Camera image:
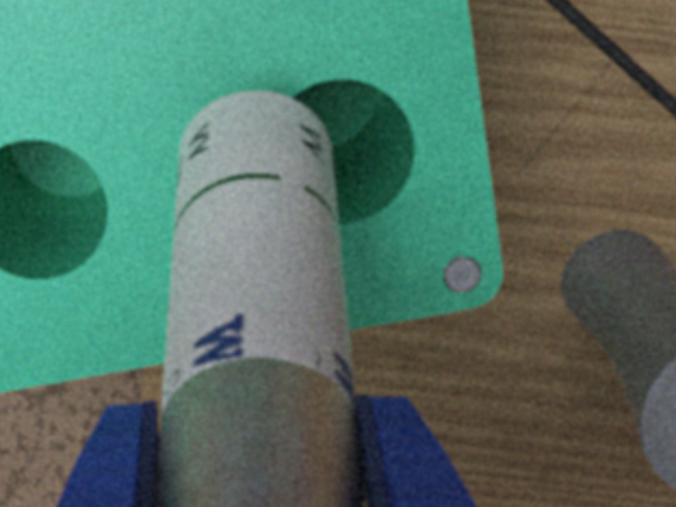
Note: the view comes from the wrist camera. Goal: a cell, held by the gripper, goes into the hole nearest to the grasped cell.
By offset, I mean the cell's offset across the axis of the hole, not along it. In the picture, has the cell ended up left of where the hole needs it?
Yes

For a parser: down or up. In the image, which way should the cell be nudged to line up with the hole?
down

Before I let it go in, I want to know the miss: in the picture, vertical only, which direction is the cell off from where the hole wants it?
Up

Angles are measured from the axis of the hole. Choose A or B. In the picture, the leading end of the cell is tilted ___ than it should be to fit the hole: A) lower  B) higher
B

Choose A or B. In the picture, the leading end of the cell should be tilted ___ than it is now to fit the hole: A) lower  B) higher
A
